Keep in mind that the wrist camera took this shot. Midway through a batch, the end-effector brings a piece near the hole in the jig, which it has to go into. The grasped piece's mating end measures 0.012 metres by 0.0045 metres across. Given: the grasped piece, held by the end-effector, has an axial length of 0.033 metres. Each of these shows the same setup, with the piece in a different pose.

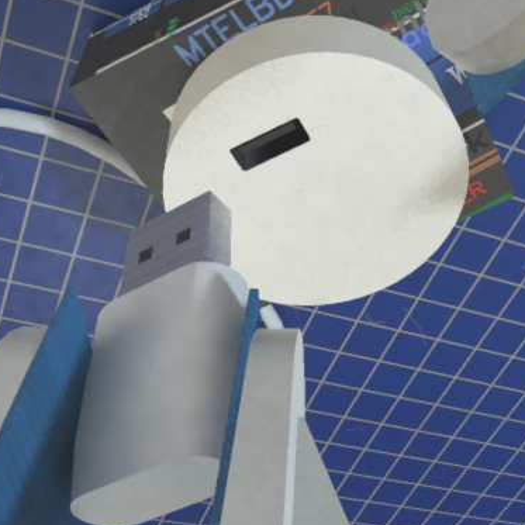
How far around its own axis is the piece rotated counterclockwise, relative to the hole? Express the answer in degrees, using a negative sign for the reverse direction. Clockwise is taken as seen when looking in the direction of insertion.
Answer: 5.6
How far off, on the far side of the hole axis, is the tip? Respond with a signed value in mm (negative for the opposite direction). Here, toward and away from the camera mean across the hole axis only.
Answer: -7.3
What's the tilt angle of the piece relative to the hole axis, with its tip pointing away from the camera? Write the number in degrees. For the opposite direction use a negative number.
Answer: -8.5
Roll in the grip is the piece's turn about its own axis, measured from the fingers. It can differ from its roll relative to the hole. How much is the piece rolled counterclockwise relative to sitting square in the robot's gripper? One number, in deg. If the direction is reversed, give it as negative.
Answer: 29.8
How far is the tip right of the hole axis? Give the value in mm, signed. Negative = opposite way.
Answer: -12.0
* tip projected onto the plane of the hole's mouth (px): (192, 103)

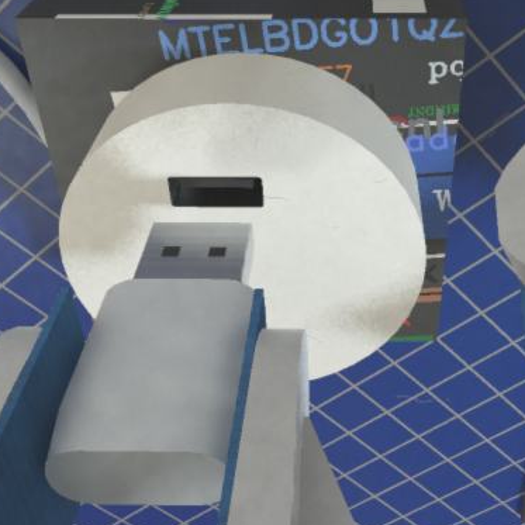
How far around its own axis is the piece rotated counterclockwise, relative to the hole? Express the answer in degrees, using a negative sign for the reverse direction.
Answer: 0.0
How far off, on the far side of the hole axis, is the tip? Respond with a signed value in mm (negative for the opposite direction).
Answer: 0.0
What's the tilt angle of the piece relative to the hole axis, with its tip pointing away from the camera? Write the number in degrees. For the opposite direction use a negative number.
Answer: 0.0
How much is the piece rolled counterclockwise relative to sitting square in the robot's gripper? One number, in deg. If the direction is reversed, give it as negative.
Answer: 0.0
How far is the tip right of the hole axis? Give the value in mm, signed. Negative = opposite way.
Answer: 0.0
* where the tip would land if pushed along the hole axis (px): (216, 192)

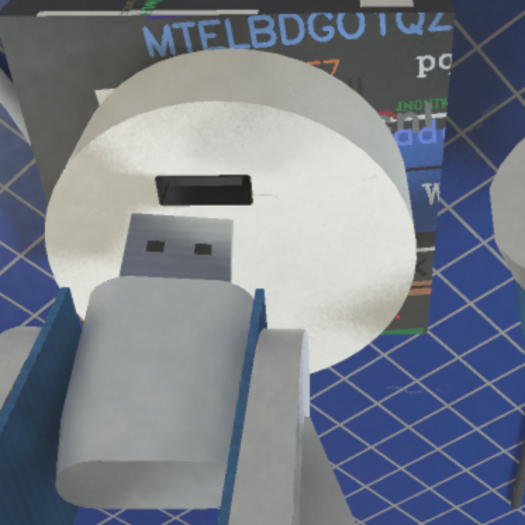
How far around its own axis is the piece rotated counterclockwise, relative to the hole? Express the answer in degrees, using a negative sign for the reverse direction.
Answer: -9.7
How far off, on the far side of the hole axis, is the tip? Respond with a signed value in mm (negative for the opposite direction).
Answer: -0.2
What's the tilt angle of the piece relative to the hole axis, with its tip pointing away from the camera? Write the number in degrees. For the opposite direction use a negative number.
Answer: -1.4
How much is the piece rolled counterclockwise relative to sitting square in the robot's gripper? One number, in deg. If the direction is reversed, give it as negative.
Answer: -9.9
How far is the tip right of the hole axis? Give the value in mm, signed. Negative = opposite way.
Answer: -1.5
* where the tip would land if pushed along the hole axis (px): (193, 186)
